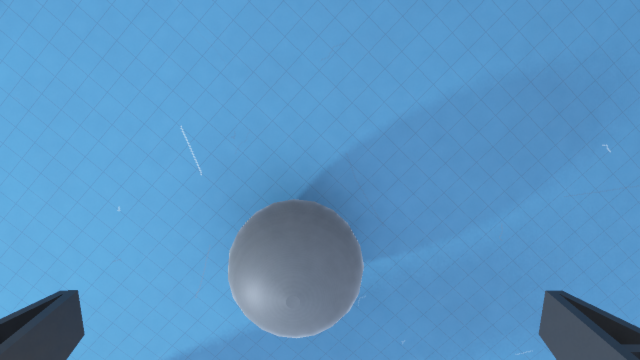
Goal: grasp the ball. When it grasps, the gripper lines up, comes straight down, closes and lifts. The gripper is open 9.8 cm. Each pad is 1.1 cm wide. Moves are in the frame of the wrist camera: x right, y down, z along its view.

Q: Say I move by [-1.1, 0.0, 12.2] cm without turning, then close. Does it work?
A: No
